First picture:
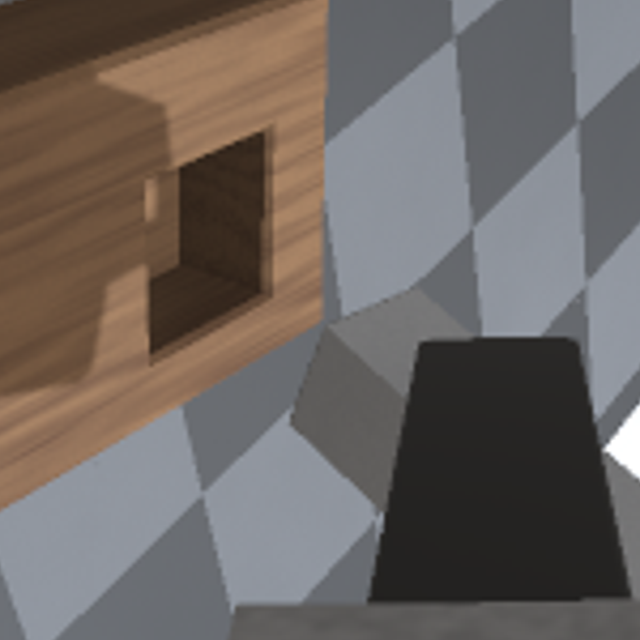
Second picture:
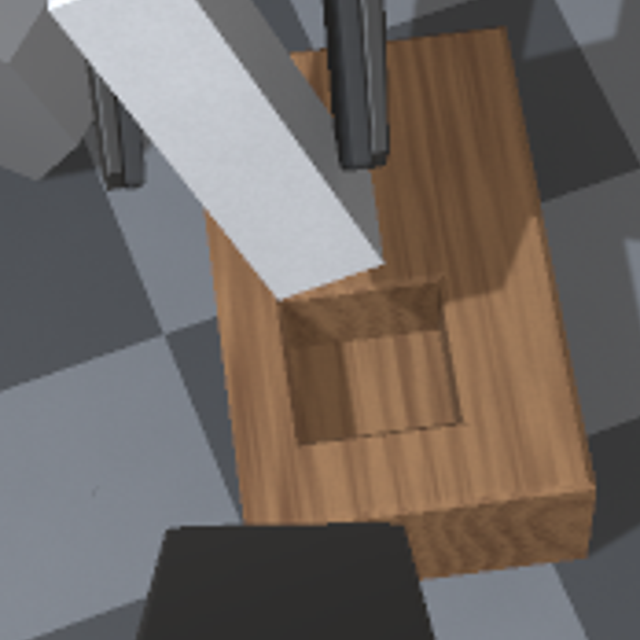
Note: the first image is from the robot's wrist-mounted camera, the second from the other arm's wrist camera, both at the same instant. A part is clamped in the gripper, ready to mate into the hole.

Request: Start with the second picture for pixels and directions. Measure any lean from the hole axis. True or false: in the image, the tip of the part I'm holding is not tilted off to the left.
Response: True
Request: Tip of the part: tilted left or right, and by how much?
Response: Right by 21°
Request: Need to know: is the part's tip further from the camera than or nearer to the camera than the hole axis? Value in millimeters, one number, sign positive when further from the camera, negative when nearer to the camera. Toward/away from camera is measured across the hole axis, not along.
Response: 5
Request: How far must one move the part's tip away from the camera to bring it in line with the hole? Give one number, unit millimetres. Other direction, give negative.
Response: -5
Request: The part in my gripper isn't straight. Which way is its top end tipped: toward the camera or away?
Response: Away from the camera.
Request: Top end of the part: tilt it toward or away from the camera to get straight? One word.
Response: toward
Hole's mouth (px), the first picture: (212, 242)
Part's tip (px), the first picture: (349, 352)
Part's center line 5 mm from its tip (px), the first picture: (382, 381)
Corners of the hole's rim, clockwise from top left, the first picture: (149, 183), (269, 130), (269, 294), (154, 358)
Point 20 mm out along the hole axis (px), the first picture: (356, 289)
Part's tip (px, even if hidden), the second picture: (326, 239)
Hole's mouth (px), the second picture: (371, 358)
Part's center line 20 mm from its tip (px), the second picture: (259, 147)
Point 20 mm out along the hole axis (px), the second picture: (369, 281)
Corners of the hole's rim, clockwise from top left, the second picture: (282, 299), (439, 278), (463, 418), (302, 439)
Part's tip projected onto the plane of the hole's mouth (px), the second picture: (332, 328)
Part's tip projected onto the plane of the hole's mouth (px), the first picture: (184, 293)
